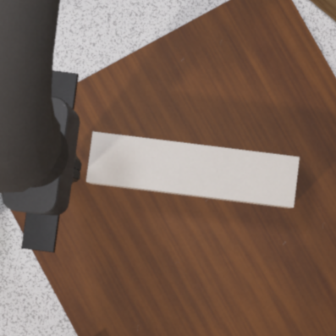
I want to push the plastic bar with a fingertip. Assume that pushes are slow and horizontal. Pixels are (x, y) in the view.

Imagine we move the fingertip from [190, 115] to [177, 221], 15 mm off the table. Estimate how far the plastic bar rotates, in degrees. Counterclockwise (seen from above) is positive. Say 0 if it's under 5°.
27
